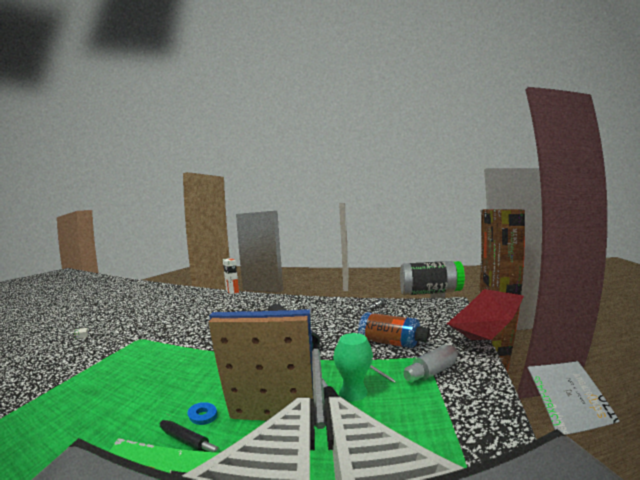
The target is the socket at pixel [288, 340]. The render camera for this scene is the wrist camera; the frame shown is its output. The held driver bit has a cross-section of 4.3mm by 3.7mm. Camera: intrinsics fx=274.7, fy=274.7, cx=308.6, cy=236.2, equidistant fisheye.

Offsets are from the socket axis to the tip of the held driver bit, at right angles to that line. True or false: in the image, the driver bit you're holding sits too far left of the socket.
False

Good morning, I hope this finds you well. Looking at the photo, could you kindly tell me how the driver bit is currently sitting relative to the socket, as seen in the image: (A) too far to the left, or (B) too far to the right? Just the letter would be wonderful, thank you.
B

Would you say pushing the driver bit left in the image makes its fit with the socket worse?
No

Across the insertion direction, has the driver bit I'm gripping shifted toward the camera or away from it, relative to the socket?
It has shifted away from the camera.

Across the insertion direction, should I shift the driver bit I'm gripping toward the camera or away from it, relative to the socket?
I should shift it toward the camera.

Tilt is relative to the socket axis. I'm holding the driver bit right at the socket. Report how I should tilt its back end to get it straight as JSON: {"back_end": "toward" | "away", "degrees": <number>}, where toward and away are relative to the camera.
{"back_end": "away", "degrees": 5}

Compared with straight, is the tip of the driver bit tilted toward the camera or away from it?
The tip is tilted 5° away from the camera.
